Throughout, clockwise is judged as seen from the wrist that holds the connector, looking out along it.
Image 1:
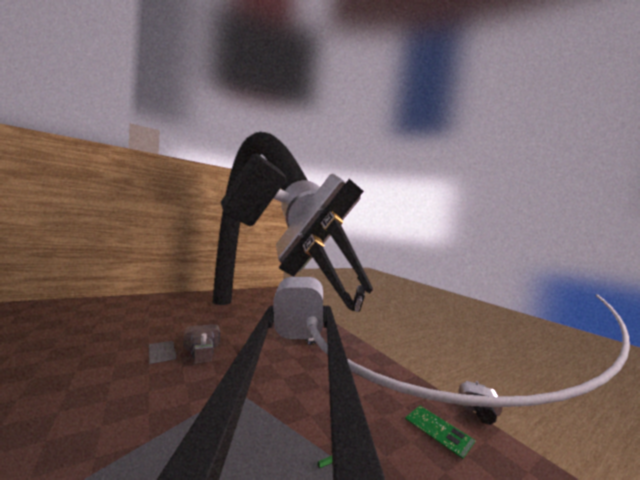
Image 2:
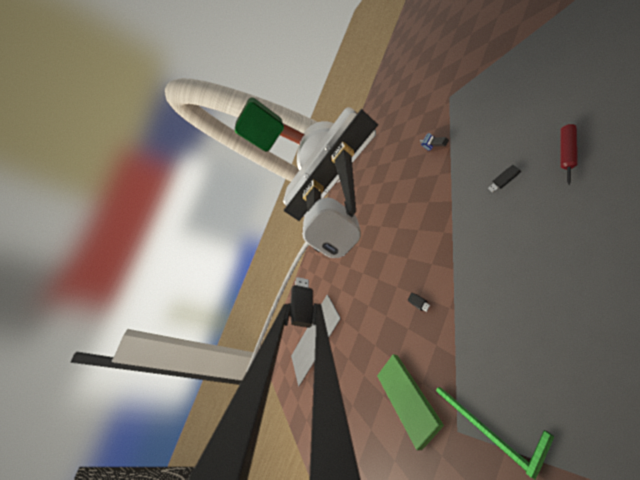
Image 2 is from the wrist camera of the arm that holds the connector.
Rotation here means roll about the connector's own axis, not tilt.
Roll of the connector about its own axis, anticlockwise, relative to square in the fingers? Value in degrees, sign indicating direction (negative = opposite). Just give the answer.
-24
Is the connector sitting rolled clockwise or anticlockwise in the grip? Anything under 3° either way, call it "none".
Clockwise
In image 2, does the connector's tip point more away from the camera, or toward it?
Away
